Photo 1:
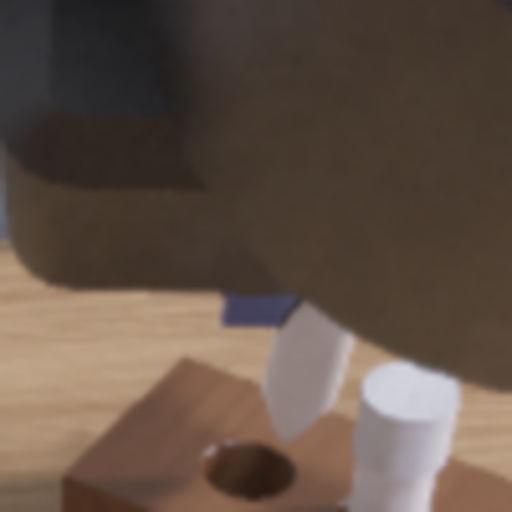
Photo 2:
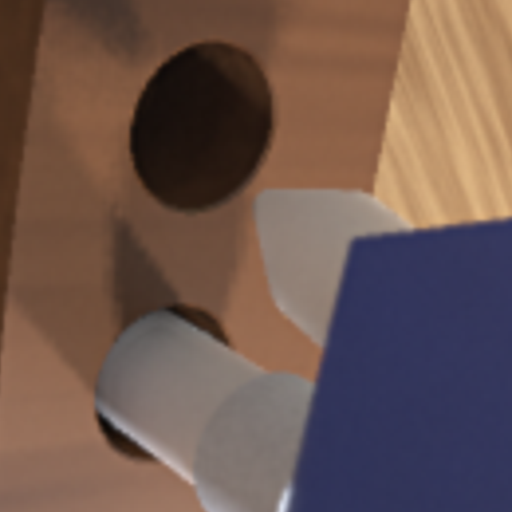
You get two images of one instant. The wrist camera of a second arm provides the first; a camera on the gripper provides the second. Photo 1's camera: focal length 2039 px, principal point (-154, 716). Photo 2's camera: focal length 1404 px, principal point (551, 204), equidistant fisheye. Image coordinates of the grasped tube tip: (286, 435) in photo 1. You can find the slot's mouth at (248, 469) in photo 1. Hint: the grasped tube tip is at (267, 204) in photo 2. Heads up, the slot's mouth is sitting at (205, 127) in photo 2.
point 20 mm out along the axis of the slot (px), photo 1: (263, 358)
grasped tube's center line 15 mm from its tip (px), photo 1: (306, 360)
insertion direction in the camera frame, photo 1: [0.04, 0.69, 0.72]
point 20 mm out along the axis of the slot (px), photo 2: (367, 197)
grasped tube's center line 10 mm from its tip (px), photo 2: (335, 260)
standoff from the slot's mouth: 0.7 cm
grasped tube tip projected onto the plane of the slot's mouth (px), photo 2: (216, 179)
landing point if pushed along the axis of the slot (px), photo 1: (280, 472)
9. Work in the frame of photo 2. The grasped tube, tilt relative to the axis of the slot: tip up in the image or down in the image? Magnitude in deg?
9° up
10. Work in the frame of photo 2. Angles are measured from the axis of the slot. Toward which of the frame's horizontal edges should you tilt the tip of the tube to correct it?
Toward the bottom edge
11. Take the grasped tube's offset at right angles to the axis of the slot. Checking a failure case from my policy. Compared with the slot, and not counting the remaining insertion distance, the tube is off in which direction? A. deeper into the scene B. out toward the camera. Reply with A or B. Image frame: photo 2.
A
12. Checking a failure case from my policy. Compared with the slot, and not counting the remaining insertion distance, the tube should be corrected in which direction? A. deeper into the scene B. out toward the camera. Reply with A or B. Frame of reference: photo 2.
B
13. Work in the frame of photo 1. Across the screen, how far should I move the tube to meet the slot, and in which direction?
5 mm to the left
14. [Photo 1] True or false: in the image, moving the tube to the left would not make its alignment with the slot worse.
True
